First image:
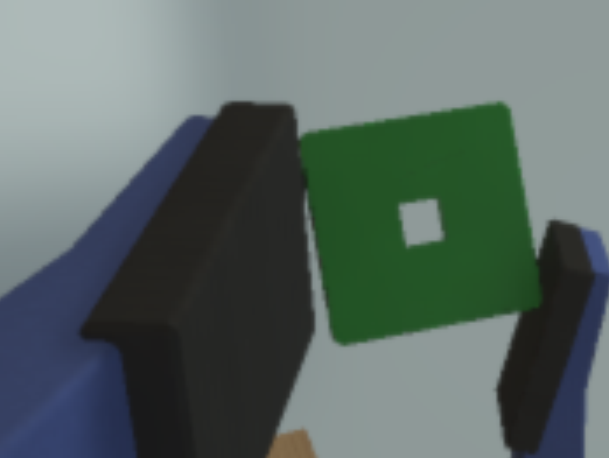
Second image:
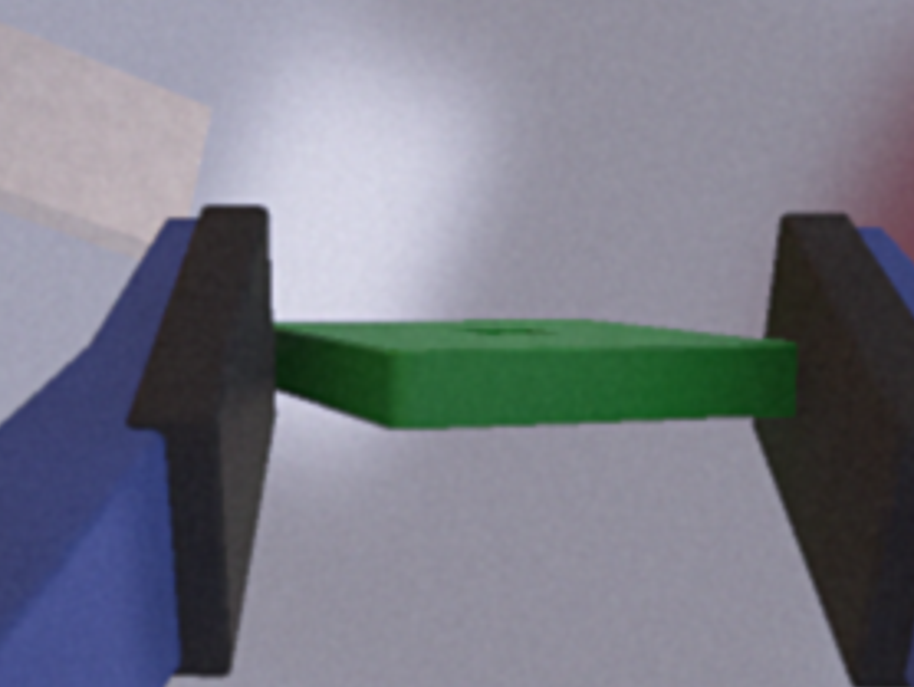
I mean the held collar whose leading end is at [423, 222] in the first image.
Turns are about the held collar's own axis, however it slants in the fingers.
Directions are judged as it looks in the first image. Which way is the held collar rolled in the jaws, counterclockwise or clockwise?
counterclockwise
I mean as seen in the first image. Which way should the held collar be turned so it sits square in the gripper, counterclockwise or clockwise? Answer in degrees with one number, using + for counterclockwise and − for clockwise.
-23
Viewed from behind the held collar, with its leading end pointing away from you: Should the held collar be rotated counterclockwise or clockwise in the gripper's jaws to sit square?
counterclockwise
